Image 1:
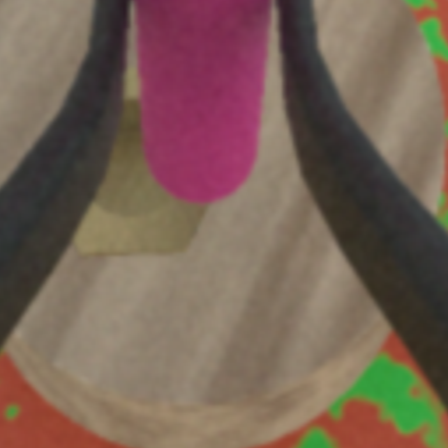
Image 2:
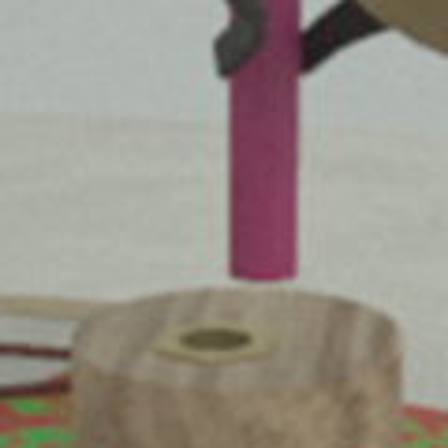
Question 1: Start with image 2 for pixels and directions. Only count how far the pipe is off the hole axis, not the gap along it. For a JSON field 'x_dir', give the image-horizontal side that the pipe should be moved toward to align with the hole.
left

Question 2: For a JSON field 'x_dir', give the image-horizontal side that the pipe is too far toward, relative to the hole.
right

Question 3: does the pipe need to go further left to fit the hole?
yes
